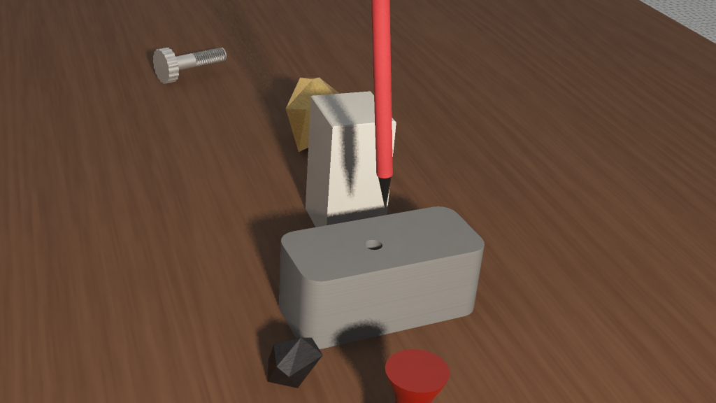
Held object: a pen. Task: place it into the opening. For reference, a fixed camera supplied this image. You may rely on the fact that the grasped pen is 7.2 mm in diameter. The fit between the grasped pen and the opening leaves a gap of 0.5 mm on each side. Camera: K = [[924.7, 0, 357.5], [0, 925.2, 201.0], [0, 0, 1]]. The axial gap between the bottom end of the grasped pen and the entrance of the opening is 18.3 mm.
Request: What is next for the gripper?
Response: Tilt the pen's tail end 6.0° right, pivoting on its bottom. Move the pen 3.7 mm left and 3.3 mm closer to the camera. Then push it straight in.
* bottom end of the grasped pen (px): (385, 207)
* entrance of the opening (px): (373, 244)
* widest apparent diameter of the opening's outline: 18 px
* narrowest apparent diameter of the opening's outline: 10 px
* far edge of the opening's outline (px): (373, 239)
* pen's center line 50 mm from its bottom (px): (382, 105)
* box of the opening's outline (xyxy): [364, 239, 382, 249]
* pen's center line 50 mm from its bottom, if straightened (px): (395, 104)
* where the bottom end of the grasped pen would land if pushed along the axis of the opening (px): (381, 241)
